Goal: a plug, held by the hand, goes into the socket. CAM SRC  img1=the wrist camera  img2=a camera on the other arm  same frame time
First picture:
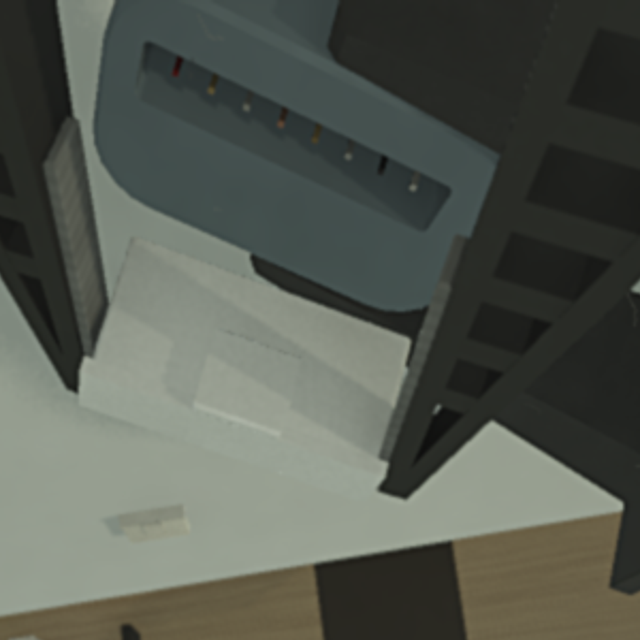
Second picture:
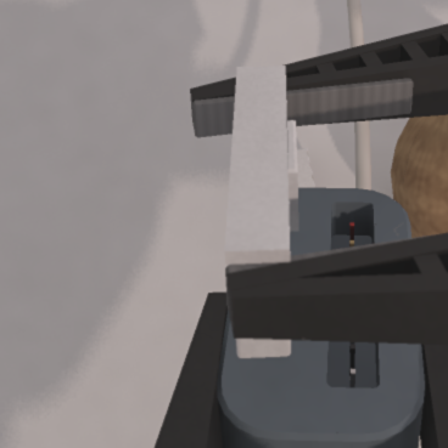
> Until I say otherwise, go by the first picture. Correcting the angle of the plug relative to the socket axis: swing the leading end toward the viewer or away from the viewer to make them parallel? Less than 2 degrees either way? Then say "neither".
neither
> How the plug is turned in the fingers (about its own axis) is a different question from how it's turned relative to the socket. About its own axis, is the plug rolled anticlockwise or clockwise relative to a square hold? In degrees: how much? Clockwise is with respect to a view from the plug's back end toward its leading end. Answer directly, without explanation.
11 degrees clockwise
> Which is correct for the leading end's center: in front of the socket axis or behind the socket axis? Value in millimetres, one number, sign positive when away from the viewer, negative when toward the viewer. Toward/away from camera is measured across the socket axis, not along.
13.0
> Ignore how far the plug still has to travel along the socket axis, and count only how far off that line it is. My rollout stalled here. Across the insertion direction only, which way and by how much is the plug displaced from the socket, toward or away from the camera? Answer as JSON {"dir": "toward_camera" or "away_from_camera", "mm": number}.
{"dir": "away_from_camera", "mm": 13.0}
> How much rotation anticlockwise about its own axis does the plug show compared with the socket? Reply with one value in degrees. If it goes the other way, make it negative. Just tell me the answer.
4
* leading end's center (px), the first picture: [269, 304]
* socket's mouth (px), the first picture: [294, 143]
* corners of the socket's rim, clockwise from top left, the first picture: [143, 38], [454, 189], [424, 234], [133, 97]
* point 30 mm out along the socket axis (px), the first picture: [227, 375]
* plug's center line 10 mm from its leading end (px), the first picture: [249, 373]
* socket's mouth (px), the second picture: [352, 283]
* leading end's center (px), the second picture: [265, 252]
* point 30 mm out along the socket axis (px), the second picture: [357, 125]
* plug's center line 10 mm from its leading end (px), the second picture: [262, 199]
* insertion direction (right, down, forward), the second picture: [0.00, 0.84, 0.55]
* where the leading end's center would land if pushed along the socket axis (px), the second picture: [267, 300]
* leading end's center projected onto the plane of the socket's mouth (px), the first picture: [288, 237]
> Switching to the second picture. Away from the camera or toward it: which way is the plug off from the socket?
toward
